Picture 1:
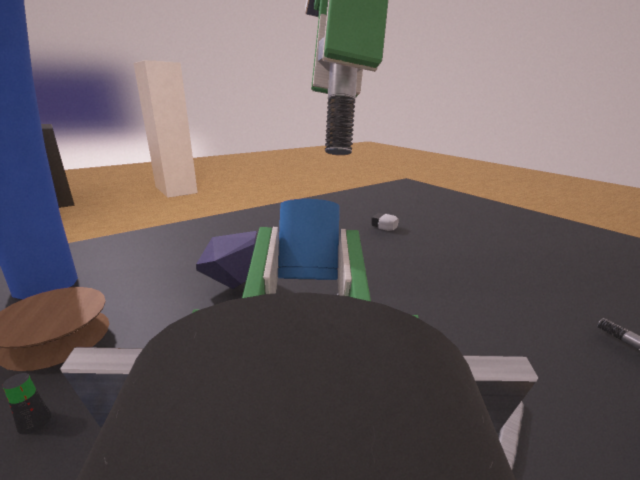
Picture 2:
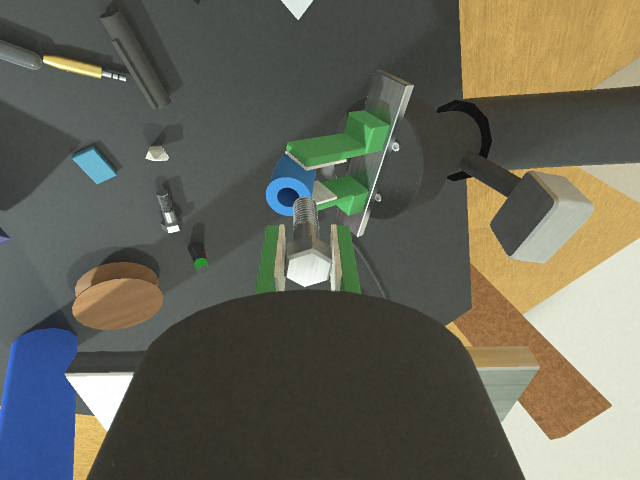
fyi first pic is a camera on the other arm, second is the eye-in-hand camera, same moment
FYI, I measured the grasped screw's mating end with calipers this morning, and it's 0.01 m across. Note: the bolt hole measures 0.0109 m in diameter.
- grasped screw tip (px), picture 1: (338, 152)
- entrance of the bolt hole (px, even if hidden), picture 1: (310, 205)
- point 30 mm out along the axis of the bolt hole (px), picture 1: (312, 128)
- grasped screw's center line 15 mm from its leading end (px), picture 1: (340, 109)
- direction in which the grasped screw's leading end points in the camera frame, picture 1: [-0.06, 1.00, 0.02]
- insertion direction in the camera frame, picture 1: [-0.03, 0.99, -0.12]
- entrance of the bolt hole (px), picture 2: (288, 197)
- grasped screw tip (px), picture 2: (304, 205)
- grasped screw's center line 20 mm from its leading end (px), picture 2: (306, 235)
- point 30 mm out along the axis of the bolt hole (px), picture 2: (276, 237)
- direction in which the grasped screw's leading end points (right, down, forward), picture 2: [-0.06, -0.64, 0.77]
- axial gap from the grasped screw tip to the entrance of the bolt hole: 17 mm
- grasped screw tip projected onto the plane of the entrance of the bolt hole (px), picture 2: (309, 184)
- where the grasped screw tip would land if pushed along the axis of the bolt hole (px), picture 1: (337, 201)

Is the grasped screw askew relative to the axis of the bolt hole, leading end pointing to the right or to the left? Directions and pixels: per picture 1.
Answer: left

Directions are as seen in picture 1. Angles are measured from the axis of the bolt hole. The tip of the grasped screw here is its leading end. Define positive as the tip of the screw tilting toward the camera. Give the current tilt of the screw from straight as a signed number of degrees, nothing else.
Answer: -8.3

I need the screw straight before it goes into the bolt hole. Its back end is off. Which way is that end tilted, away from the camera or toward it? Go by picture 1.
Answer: Toward the camera.

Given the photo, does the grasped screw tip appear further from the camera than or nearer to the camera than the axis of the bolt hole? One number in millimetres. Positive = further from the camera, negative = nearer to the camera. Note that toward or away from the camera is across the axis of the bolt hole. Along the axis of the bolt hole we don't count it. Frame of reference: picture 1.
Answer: -8

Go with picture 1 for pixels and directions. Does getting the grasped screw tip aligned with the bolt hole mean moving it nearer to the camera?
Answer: no
